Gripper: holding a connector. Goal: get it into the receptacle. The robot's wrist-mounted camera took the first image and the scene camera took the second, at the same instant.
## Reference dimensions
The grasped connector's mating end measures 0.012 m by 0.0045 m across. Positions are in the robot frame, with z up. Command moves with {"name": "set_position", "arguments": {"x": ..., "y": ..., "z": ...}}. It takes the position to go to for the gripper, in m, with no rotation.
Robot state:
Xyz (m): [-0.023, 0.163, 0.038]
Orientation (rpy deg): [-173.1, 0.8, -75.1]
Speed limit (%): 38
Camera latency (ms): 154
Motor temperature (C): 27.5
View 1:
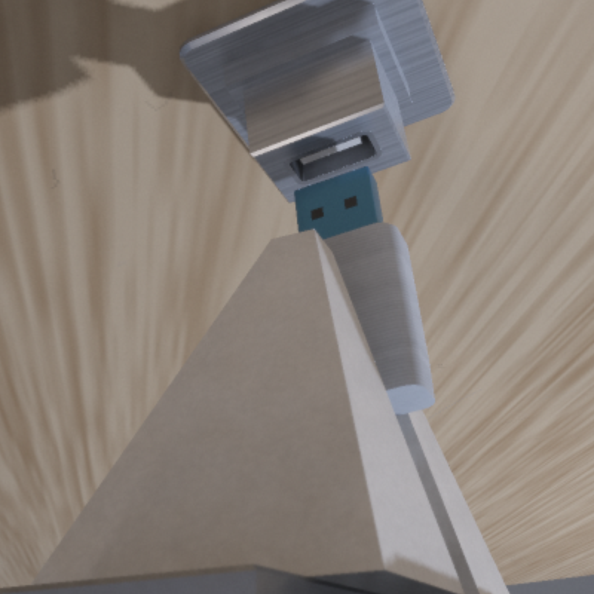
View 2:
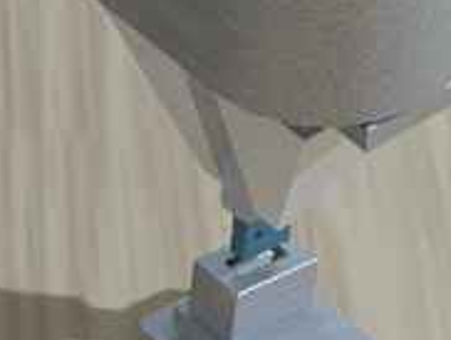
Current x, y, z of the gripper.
[-0.023, 0.163, 0.038]
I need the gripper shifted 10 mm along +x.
{"name": "set_position", "arguments": {"x": -0.013, "y": 0.163, "z": 0.038}}
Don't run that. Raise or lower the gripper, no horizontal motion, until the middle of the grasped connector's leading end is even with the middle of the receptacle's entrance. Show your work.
Now at [-0.023, 0.163, 0.038]
Move by [0.000, 0.000, -0.004]
x: -0.023 + 0.000 = -0.023
y: 0.163 + 0.000 = 0.163
z: 0.038 - 0.004 = 0.034
Answer: {"name": "set_position", "arguments": {"x": -0.023, "y": 0.163, "z": 0.034}}
